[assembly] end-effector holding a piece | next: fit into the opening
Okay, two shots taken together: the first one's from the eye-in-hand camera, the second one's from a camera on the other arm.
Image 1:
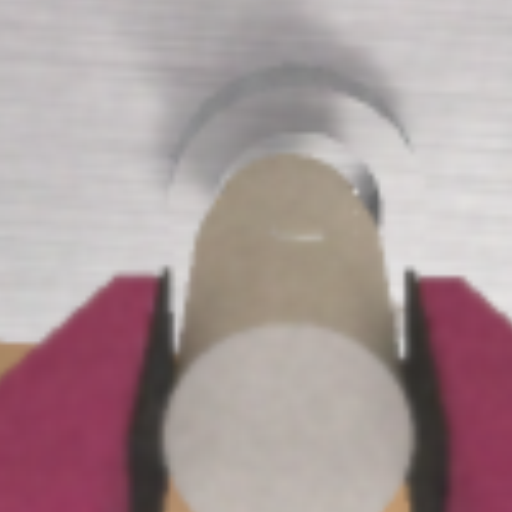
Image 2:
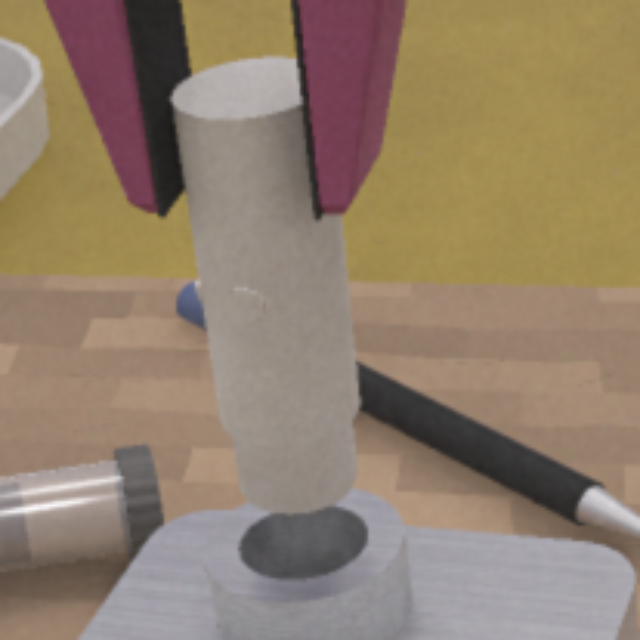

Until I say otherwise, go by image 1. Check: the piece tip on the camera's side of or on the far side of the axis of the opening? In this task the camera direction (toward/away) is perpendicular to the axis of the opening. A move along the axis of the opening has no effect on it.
camera's side

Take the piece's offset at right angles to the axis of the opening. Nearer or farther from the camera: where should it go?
farther

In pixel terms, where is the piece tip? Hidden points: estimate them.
[288, 227]

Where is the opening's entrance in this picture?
[297, 214]

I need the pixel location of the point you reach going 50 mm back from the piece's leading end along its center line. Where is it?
[288, 423]

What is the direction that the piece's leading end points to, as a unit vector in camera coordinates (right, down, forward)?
[0.02, -0.25, 0.97]

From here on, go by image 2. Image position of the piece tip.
[298, 481]

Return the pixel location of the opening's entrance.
[303, 541]

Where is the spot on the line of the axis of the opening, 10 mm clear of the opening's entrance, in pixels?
[292, 478]

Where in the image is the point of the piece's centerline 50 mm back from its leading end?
[252, 113]

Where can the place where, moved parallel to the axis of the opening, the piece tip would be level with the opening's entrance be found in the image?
[309, 548]

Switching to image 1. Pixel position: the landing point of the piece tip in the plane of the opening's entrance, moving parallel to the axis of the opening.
[284, 198]
